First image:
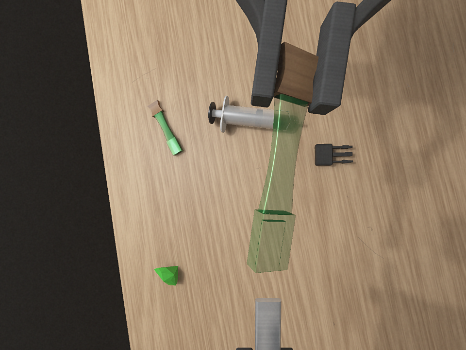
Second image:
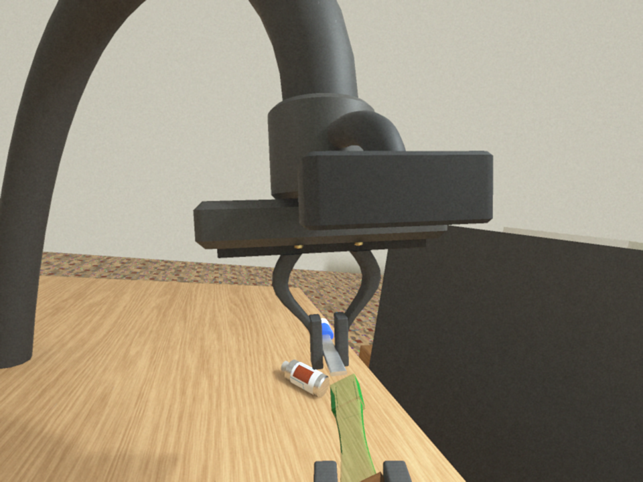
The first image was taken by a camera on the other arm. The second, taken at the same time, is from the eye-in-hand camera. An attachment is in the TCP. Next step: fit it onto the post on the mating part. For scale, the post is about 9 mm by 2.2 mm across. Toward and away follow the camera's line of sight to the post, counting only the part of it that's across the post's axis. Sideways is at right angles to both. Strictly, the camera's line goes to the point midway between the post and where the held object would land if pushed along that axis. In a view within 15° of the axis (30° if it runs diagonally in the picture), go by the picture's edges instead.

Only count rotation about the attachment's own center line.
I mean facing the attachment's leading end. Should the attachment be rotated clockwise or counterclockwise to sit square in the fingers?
counterclockwise
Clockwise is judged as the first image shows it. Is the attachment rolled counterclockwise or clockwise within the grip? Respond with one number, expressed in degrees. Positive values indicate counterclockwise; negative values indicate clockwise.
27
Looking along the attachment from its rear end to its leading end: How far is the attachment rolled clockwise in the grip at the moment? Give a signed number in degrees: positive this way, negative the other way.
-27
